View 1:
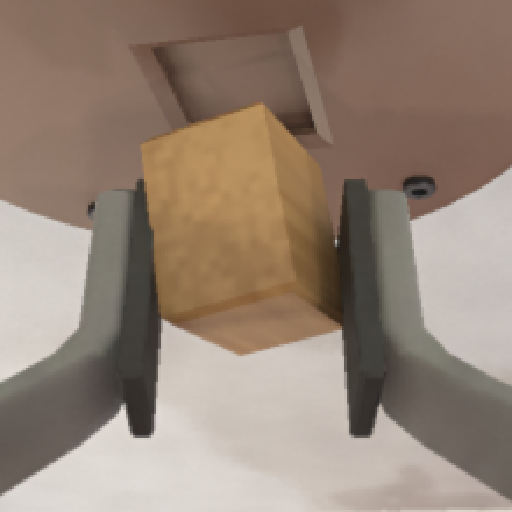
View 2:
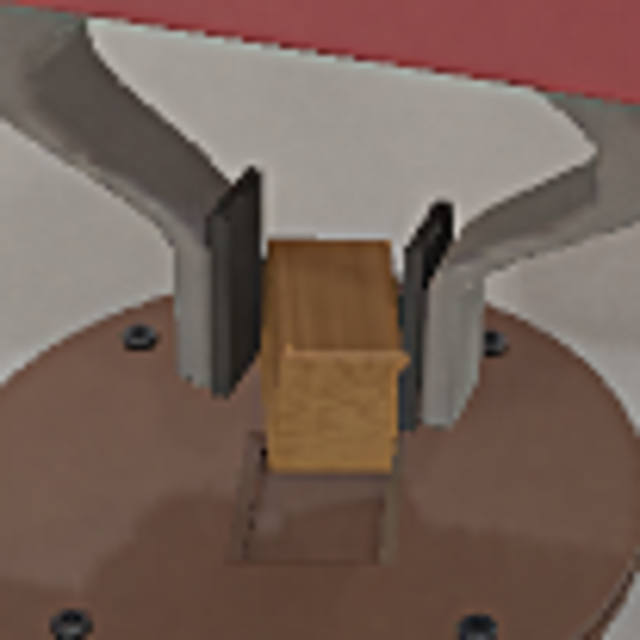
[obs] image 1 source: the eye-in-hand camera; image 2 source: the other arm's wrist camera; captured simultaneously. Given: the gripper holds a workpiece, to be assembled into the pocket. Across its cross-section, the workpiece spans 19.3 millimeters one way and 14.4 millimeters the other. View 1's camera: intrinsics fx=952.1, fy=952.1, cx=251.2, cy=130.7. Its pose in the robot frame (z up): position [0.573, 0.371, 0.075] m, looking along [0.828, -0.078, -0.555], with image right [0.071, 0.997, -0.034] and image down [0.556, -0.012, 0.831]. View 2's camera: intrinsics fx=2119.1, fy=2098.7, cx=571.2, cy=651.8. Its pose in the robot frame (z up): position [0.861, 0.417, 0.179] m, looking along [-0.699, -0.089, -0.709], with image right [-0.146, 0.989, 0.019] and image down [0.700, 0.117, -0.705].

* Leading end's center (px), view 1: [234, 150]

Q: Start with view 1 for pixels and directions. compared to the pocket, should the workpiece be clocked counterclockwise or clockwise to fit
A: clockwise

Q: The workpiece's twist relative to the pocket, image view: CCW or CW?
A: CCW
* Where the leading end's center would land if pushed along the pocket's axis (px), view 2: [327, 477]

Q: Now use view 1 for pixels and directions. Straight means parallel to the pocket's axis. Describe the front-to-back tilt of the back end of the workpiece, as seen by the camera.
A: Leaning away from the camera

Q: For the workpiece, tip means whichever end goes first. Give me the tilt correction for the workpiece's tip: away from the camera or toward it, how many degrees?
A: Away from the camera, 6°

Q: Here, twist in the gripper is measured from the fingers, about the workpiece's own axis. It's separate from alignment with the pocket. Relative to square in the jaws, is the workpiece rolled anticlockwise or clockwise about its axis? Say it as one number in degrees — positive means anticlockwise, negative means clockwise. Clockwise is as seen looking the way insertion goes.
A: 22

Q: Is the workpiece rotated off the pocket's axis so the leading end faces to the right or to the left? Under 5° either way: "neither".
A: Left

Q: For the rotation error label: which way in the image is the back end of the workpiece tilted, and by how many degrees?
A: Right, 11°
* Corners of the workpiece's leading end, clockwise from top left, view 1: [149, 138], [257, 102], [310, 160], [215, 190]
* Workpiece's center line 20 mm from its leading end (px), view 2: [337, 299]
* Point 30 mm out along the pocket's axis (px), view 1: [227, 328]
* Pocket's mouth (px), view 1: [238, 99]
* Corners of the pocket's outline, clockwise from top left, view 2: [261, 441], [389, 443], [378, 555], [242, 553]

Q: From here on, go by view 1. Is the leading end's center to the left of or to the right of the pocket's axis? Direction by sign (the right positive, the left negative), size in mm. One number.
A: 0
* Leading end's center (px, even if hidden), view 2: [322, 415]

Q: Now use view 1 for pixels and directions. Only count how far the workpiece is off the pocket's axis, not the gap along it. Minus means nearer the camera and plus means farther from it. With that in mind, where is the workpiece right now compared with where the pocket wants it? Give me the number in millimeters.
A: -4 mm
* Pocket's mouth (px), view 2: [318, 497]
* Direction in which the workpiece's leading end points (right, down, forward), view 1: [-0.15, -0.88, 0.45]
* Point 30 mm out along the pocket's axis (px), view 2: [301, 298]
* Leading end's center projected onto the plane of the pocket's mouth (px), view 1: [238, 81]

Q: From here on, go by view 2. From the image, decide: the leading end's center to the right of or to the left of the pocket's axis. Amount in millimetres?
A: Right, 1 mm

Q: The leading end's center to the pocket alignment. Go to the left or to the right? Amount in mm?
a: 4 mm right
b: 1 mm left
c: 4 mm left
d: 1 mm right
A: b

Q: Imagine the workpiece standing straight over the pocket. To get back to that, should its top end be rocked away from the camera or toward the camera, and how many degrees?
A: Away from the camera, 10 degrees.
